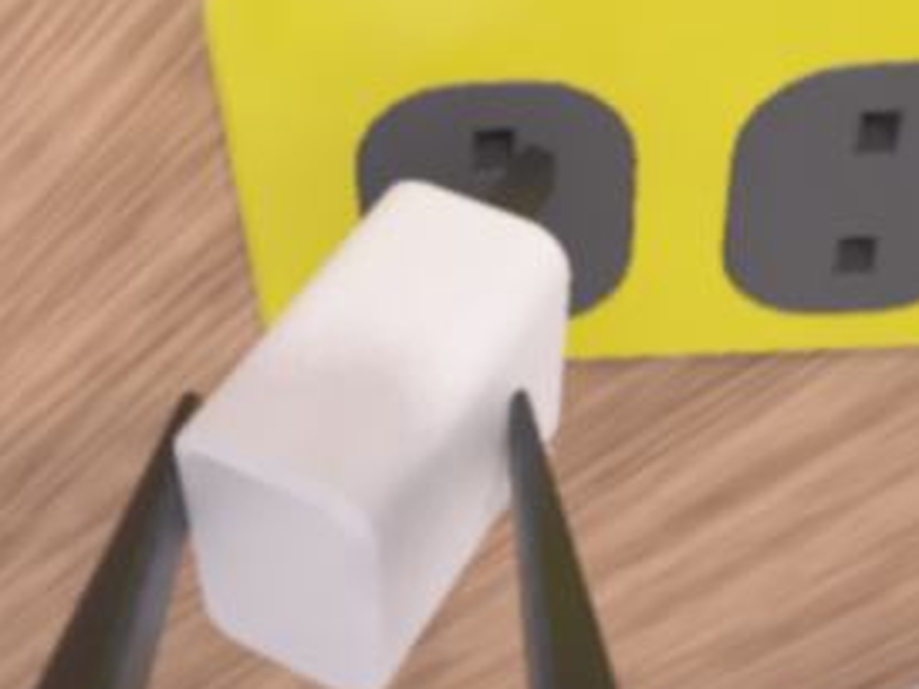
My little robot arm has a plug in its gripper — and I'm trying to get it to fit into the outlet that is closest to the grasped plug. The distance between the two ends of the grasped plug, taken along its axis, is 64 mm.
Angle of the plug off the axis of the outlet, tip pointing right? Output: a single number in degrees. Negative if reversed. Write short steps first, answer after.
Tip at (539, 227)
50 mm back along its center line: (342, 490)
If it were straight, that would be at (560, 540)
The difference has a component of 216.8 px left
At about 8.85 px/mm, that's 216.8 / 8.85 = 24.5 mm
Its back end leans asin(24.5 / 50) = 29° that way, so its tip points right
Answer: 29
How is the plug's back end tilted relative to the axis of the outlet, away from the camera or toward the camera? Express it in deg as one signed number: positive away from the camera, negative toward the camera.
-3
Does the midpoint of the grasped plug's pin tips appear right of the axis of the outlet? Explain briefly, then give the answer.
Tip at (539, 227), outlet at (497, 214)
Gap along the axis ≈ 1.1 mm
Pushed straight in, it lands at (538, 222)
Its miss has a component of 41.4 px right
Scale that way ≈ 7.54 px/mm
Offset = 41.4 / 7.54 = 5.5 mm
Answer: yes
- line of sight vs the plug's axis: 48°
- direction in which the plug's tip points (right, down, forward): [0.50, -0.62, 0.60]
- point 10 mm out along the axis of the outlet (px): (499, 268)
